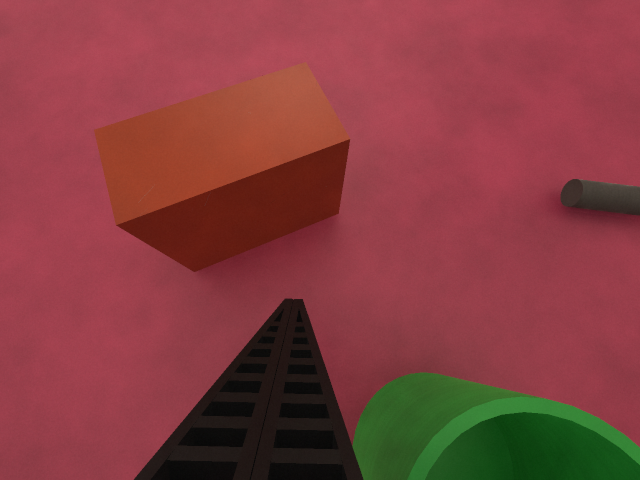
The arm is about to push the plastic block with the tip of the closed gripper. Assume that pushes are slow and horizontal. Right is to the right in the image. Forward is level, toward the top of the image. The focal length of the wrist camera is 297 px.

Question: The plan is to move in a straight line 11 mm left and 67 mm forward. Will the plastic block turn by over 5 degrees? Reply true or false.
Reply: true

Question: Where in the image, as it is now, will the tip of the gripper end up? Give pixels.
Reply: [273, 164]

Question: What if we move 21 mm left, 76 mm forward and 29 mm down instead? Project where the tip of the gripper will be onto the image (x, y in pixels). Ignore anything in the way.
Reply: [265, 180]

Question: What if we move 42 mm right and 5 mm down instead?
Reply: [397, 309]
